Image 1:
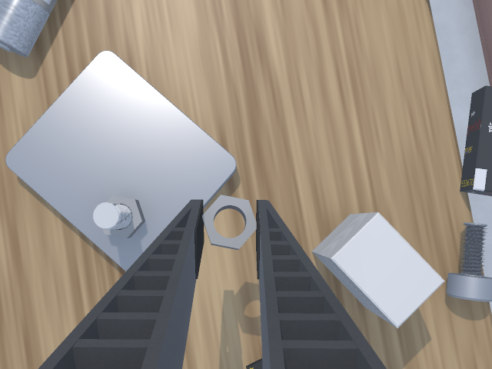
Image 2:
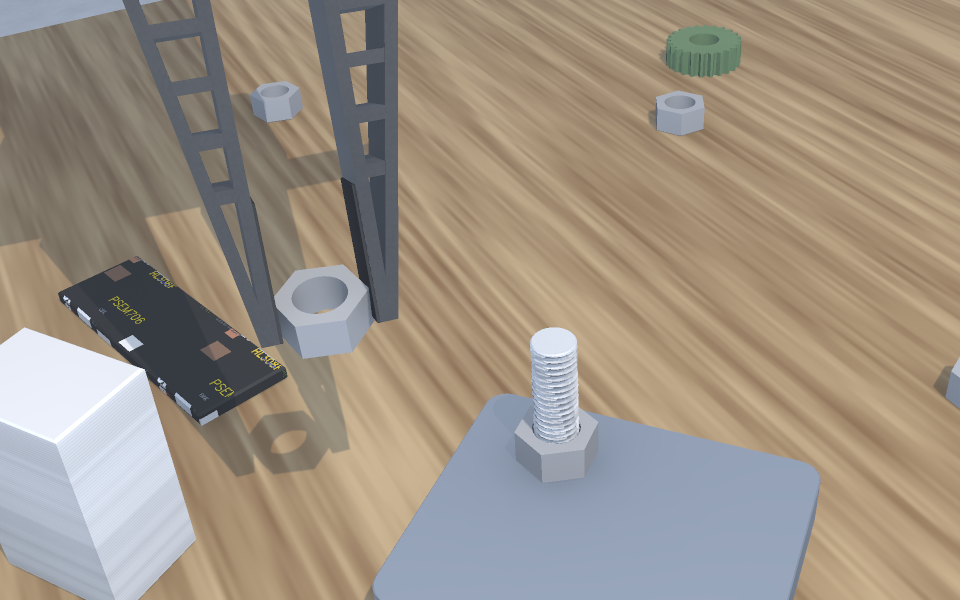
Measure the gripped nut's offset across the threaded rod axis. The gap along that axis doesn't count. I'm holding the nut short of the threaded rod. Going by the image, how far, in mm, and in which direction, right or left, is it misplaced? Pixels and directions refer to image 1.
44.8 mm, right
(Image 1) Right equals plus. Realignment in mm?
-44.8 mm
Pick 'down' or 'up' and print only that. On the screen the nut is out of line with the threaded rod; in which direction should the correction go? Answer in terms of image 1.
up
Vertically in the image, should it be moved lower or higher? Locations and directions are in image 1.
Higher
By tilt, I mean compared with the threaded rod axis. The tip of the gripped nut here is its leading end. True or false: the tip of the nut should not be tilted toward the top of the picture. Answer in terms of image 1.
False
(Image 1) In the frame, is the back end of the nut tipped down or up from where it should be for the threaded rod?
up
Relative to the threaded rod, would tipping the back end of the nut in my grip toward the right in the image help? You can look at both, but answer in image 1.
No
